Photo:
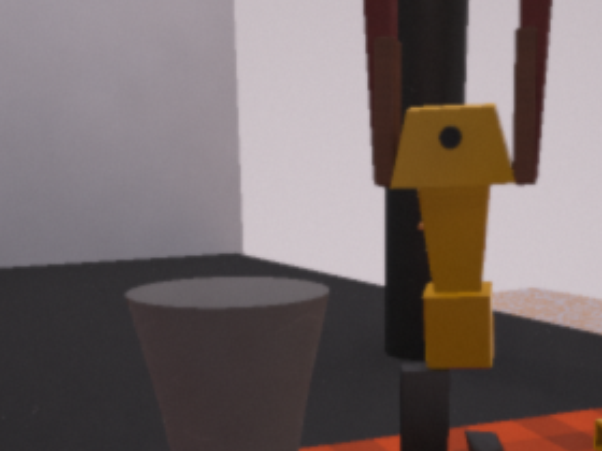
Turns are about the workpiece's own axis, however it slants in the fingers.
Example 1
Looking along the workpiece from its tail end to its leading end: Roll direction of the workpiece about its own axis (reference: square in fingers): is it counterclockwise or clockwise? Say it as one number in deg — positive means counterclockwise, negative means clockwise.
+7
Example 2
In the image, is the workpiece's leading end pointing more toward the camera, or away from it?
Away
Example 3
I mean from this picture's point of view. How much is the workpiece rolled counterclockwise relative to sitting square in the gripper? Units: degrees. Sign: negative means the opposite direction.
+7
